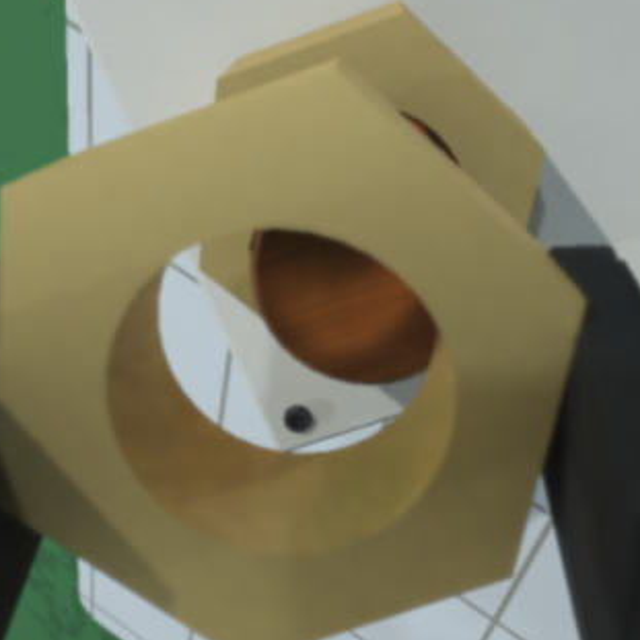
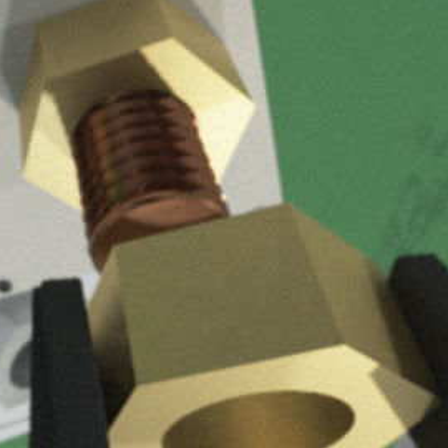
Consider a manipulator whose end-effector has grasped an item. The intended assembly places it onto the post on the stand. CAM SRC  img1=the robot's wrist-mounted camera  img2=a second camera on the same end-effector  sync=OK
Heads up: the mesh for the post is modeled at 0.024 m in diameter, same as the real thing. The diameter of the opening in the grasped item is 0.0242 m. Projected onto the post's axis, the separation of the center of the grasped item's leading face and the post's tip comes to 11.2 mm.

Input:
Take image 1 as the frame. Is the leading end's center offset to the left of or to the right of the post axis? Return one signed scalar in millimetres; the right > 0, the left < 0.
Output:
-5.9

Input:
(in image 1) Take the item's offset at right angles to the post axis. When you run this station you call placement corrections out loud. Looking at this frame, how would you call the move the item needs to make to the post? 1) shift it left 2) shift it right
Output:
2

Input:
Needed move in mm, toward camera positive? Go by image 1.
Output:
1.4 mm

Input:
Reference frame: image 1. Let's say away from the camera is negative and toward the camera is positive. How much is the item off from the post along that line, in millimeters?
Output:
-1.4 mm

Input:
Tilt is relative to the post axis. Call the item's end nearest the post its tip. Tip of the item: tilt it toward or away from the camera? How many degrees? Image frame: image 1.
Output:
Toward, 5°
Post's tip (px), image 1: (368, 279)
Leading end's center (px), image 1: (299, 325)
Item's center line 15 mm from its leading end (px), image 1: (288, 379)
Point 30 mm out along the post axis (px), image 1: (368, 405)
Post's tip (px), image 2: (163, 249)
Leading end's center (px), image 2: (219, 300)
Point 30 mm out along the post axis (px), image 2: (208, 422)
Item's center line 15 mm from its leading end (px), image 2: (245, 395)
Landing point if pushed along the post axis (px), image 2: (201, 244)
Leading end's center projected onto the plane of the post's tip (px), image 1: (306, 286)
